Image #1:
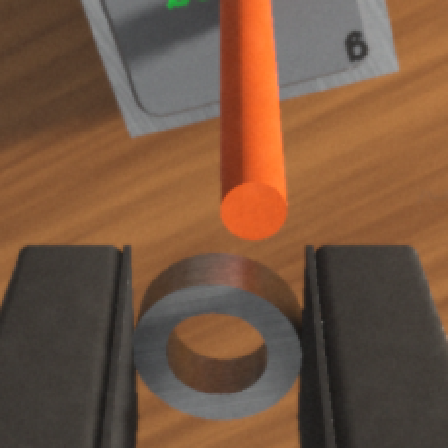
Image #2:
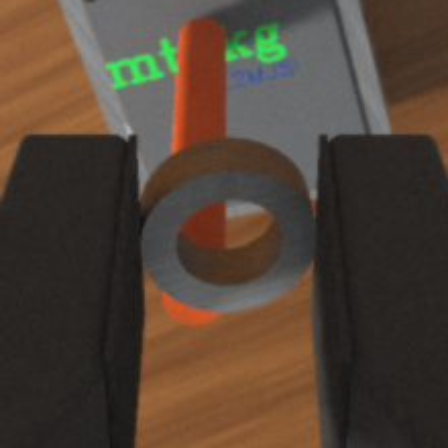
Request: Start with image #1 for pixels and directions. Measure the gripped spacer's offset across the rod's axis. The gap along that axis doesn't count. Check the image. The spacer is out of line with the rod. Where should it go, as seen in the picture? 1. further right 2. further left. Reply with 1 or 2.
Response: 1
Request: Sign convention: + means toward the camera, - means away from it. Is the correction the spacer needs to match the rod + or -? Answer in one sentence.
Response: The correction is +.
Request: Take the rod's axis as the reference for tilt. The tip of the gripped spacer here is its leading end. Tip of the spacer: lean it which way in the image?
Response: Left
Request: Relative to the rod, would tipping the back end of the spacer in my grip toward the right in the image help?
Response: Yes
